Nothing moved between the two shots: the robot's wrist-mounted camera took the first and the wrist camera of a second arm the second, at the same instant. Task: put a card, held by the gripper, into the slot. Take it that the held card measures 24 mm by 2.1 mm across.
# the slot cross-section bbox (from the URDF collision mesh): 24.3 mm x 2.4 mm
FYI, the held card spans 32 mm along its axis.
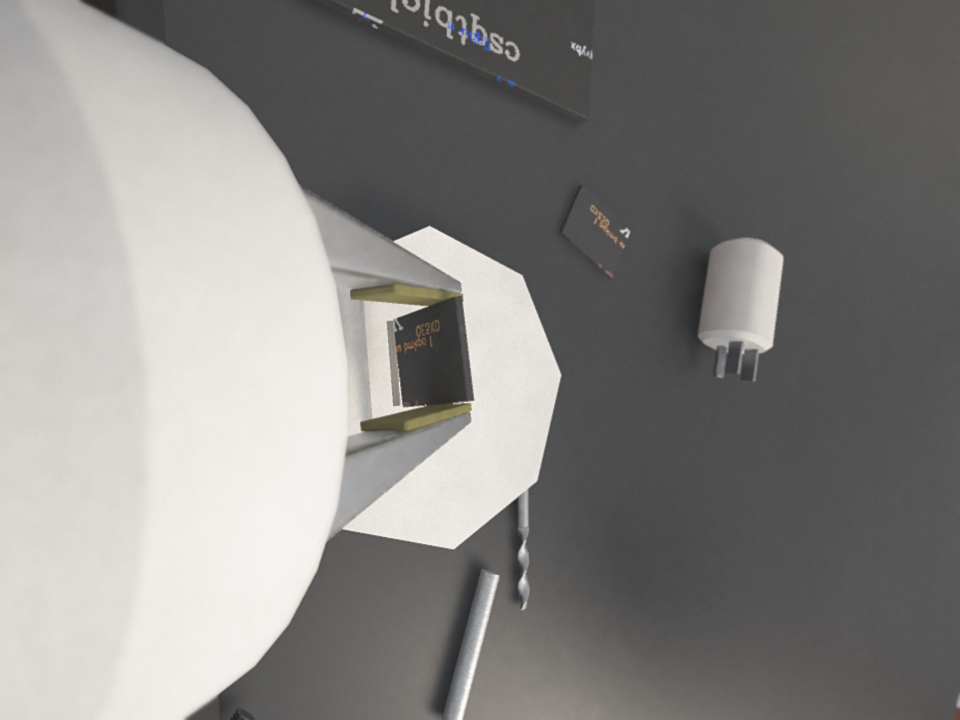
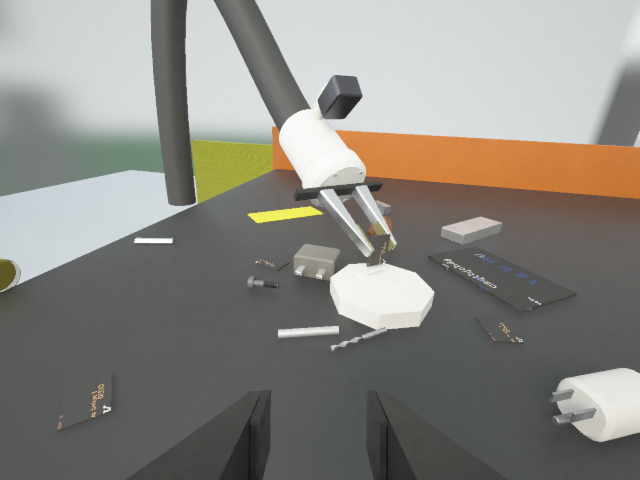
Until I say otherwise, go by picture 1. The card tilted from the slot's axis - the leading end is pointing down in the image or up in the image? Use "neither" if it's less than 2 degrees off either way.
Down

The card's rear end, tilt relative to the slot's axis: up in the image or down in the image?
Up

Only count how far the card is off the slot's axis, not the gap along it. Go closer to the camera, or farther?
Farther.

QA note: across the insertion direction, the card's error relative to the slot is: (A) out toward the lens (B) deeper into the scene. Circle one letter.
A

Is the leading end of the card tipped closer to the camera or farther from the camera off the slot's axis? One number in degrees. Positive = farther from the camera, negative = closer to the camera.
0

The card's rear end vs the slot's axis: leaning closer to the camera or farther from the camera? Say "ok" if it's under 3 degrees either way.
ok

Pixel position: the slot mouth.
(393, 363)

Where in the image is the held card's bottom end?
(400, 363)

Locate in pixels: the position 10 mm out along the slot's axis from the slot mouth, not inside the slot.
(410, 362)

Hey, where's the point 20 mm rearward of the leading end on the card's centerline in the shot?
(438, 354)

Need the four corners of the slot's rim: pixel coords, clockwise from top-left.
(386, 320), (394, 320), (400, 405), (393, 406)

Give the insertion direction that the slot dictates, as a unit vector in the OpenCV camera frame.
[-0.57, 0.03, 0.82]

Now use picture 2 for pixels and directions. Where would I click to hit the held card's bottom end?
(375, 265)

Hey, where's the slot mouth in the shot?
(376, 272)

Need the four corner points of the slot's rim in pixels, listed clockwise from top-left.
(366, 274), (384, 269), (385, 270), (367, 275)

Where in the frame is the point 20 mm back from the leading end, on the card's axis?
(379, 246)

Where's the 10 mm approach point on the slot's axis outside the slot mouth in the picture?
(377, 263)

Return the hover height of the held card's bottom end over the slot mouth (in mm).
8

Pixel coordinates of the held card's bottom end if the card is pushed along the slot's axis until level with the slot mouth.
(374, 271)

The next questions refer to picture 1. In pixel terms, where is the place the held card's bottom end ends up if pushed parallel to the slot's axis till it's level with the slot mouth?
(387, 363)

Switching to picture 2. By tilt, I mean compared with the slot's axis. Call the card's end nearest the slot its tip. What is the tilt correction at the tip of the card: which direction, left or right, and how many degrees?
Right, 3°

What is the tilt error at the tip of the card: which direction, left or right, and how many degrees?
Left, 3°
